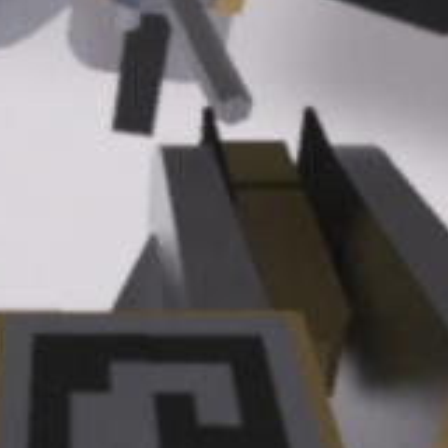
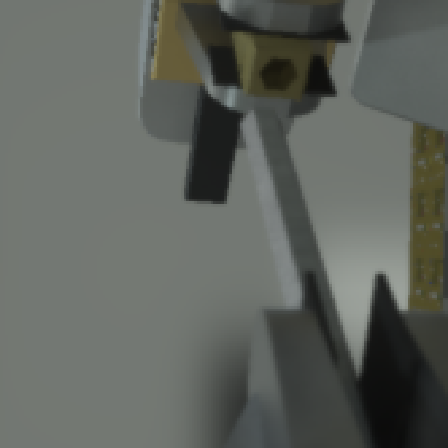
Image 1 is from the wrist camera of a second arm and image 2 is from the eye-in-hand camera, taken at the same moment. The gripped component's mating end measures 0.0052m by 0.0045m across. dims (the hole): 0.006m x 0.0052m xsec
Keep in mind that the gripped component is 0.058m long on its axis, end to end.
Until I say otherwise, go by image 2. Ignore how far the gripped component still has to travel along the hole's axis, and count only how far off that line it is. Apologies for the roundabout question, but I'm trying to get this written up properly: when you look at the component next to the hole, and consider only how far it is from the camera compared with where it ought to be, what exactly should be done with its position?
Move it farther from the camera
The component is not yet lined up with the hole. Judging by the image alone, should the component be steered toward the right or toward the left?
Toward the right
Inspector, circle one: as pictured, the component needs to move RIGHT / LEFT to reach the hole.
Right
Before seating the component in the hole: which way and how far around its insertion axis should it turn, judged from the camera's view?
clockwise 6°
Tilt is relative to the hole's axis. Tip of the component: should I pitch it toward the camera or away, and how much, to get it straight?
Away, 10°
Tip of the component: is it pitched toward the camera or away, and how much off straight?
Toward, 10°
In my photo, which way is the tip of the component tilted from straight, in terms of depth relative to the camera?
Toward the camera
